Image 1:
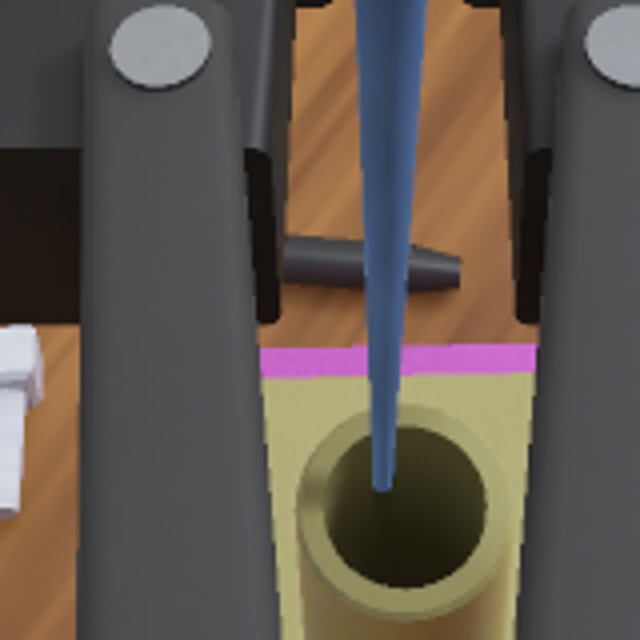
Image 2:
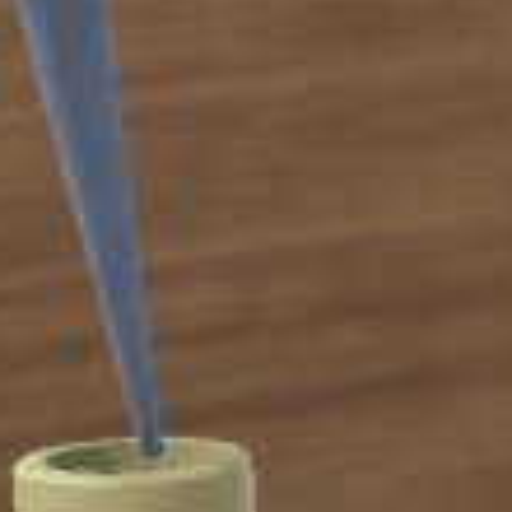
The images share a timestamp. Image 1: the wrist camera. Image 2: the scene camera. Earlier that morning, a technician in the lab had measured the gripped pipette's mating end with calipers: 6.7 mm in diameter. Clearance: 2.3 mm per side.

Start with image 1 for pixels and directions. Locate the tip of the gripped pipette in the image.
(382, 485)

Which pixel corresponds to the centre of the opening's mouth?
(404, 505)

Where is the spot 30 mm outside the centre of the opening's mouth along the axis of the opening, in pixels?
(406, 274)

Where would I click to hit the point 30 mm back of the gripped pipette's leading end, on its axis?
(389, 72)

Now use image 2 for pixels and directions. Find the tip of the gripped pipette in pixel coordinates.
(152, 452)

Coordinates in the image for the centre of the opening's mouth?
(131, 457)

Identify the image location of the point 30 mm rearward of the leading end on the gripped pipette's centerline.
(79, 91)

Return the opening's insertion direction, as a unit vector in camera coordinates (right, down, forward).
[0.09, 0.99, 0.11]

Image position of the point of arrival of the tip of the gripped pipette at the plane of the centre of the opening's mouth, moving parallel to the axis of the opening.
(152, 459)

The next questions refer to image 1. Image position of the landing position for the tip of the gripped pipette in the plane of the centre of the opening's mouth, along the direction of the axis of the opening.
(382, 489)

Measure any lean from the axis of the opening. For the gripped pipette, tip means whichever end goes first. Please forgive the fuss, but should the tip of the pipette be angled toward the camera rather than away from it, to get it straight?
No

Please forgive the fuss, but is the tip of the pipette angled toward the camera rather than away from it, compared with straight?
Yes

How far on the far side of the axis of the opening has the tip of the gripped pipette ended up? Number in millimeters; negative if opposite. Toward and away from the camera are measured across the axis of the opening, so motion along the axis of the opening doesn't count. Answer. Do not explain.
1.1

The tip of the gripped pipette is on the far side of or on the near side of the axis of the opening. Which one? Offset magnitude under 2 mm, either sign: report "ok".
ok

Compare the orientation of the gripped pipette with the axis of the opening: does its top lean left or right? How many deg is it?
Right, 1°

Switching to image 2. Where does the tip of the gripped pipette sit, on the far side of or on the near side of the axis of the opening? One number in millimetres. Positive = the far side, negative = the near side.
-1.3

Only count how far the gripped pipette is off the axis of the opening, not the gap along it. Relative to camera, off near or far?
Near

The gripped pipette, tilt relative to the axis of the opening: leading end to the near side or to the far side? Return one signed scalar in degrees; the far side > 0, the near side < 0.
33

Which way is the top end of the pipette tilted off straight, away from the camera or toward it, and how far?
Toward the camera, 33 degrees
